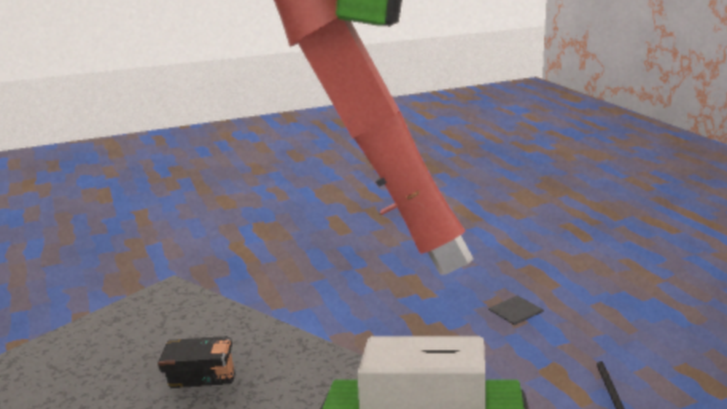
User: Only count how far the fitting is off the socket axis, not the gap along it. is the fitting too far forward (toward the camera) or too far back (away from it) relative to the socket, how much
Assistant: too far back, 1.6 mm
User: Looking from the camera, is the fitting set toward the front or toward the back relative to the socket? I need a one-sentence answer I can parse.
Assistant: It is set toward the back.
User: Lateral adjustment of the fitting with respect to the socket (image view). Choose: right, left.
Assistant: Left
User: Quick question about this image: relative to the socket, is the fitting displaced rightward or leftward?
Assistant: It's displaced rightward.
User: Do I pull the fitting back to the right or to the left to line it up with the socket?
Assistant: left
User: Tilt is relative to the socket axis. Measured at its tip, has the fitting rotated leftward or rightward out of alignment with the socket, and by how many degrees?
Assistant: Rightward, 27°
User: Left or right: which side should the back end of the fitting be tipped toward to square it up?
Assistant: Right
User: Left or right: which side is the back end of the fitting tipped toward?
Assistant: Left
